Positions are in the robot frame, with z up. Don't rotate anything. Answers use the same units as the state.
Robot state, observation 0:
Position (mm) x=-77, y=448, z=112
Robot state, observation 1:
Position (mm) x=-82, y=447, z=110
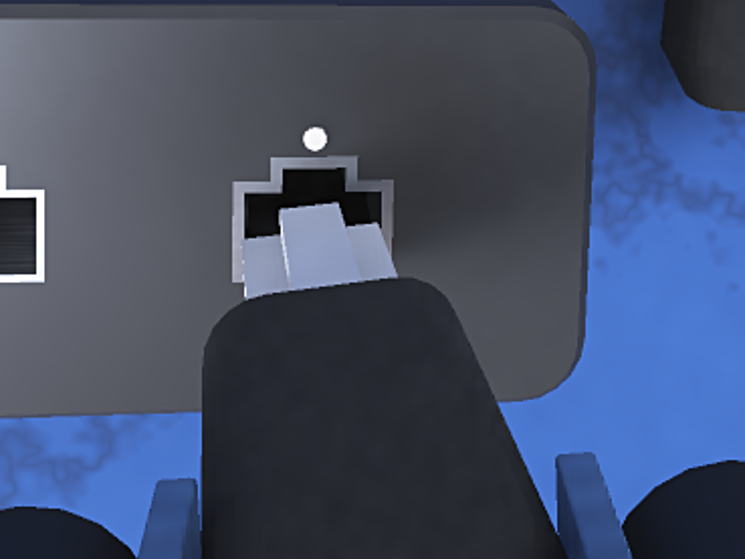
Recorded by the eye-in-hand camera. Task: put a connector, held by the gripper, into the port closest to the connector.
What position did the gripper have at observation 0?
x=-77, y=448, z=112

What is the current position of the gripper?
x=-82, y=447, z=110

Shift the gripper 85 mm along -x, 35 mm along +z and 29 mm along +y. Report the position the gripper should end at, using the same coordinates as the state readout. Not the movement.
x=-167, y=476, z=145
